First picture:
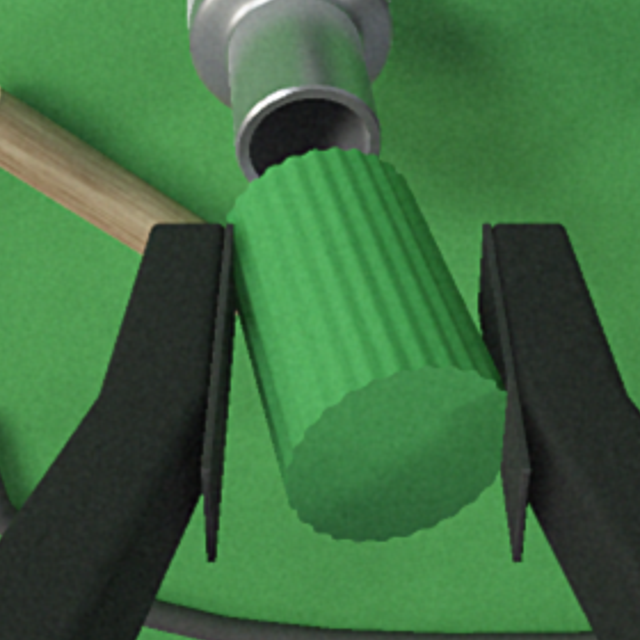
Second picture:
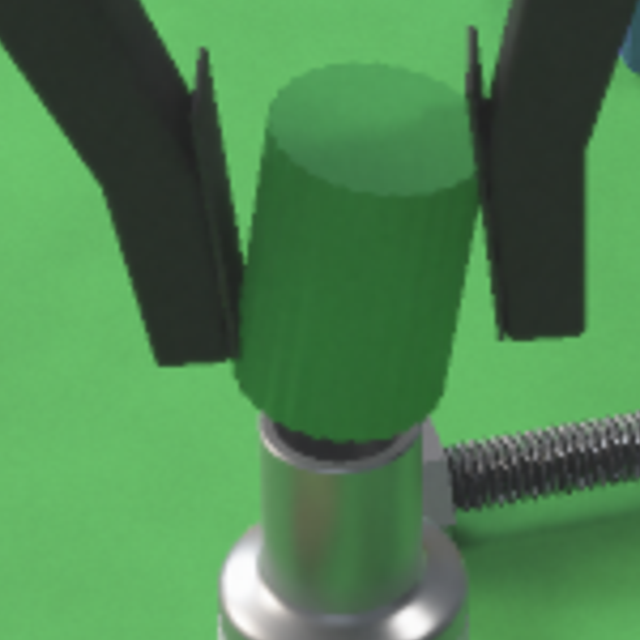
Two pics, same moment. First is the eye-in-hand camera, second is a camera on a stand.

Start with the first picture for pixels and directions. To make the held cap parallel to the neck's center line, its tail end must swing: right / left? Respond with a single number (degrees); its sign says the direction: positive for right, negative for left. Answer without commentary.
-8
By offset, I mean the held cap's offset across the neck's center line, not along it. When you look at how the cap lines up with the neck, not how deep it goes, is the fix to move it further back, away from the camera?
No
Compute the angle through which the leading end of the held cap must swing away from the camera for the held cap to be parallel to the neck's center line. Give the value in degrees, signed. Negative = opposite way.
1
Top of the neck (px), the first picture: [309, 147]
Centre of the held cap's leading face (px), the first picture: [319, 228]
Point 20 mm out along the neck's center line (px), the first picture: [330, 281]
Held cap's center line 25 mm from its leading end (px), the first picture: [390, 422]
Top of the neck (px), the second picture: [340, 418]
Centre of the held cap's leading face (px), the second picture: [338, 370]
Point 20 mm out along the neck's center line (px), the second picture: [337, 252]
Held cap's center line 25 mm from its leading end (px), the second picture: [373, 160]
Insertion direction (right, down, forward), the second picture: [0.00, 0.86, 0.51]
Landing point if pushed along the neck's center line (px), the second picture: [339, 442]
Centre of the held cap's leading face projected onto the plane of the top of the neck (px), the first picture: [310, 173]
